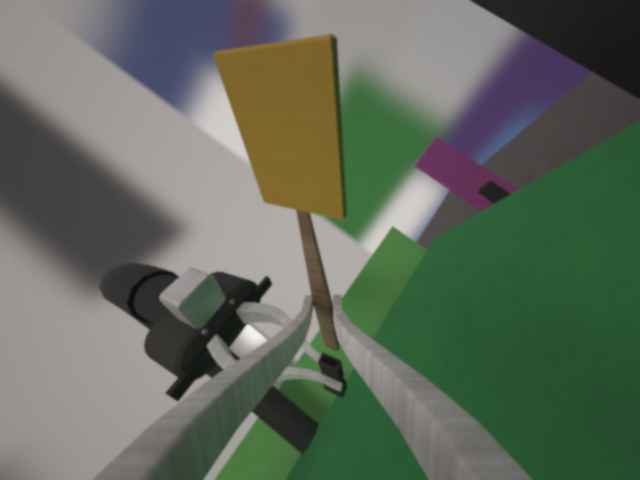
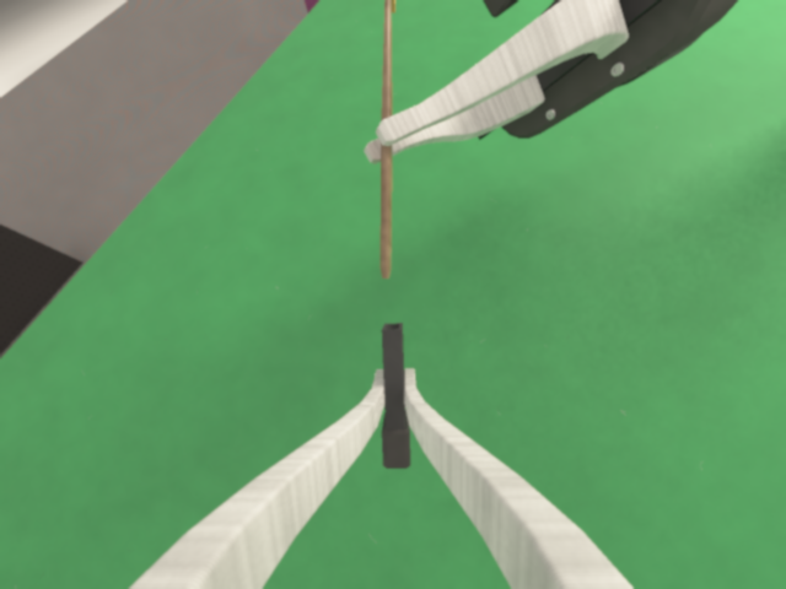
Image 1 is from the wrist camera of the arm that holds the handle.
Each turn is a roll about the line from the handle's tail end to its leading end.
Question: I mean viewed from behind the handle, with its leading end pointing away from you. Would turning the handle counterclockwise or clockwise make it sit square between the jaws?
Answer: Counterclockwise
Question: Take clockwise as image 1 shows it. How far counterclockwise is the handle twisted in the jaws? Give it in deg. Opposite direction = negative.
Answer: -28
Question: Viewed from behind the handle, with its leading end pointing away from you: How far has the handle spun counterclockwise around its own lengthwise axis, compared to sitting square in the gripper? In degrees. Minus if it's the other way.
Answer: -28
